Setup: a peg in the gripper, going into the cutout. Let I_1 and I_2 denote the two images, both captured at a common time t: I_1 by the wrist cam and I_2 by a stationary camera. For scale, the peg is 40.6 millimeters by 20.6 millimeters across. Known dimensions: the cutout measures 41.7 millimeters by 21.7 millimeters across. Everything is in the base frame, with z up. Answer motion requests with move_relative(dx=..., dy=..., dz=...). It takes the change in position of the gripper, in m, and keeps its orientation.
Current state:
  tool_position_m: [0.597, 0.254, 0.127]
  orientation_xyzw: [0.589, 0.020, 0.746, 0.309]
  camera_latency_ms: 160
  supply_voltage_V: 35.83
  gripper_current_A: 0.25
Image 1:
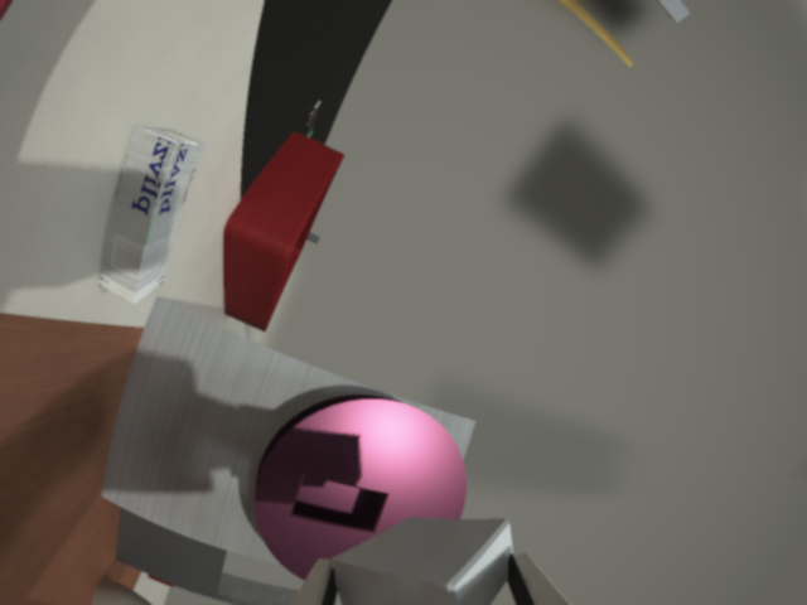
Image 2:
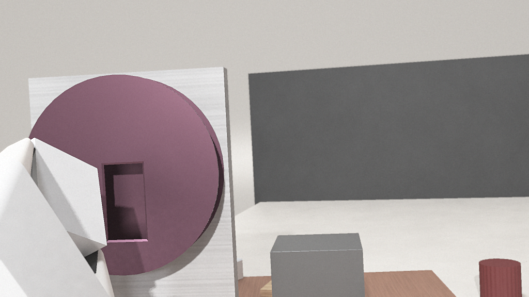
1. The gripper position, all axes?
[0.597, 0.254, 0.127]
